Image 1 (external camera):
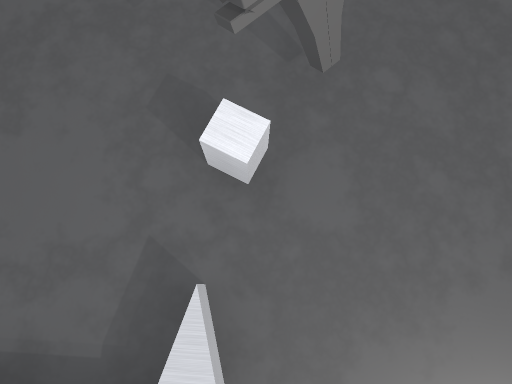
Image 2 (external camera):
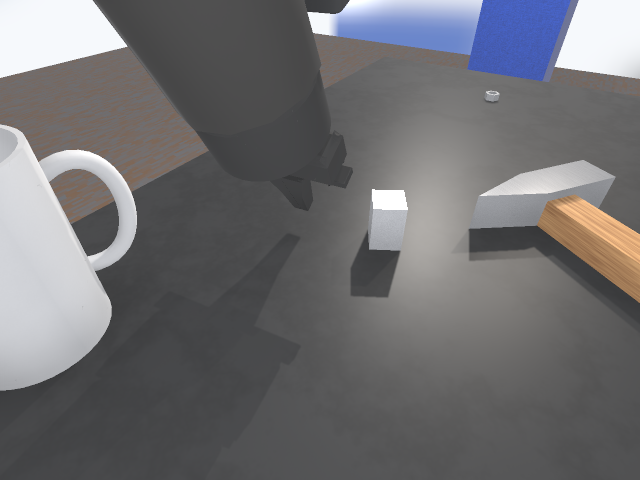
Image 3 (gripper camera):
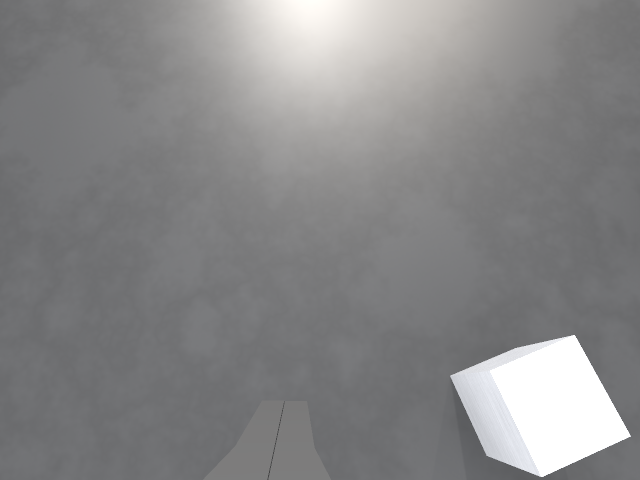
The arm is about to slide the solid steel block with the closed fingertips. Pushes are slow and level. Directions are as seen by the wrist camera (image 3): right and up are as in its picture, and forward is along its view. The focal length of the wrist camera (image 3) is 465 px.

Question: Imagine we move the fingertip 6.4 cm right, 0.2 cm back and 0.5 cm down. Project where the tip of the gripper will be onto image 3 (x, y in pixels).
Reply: (523, 438)

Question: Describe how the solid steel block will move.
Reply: It slides, and turns counterclockwise by about 35° (seen from above).

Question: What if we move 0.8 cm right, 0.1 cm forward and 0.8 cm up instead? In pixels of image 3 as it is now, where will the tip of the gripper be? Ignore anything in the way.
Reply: (313, 386)

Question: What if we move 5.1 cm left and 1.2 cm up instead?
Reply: (97, 373)

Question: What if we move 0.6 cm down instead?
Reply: (284, 437)

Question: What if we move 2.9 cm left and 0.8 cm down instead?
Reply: (177, 447)

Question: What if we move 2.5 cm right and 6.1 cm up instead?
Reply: (376, 192)
